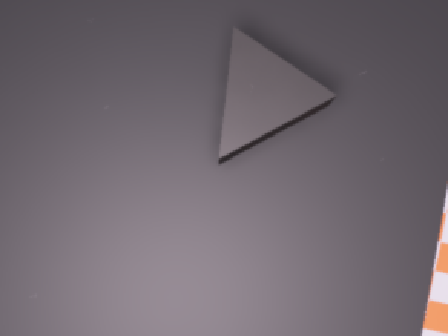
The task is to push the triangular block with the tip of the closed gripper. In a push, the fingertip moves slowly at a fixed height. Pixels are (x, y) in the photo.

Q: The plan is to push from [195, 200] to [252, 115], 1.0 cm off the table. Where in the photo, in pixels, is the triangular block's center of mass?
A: [261, 98]

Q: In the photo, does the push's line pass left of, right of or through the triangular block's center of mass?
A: Through it

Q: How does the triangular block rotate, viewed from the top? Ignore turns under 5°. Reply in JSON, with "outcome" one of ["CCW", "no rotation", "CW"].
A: {"outcome": "no rotation"}
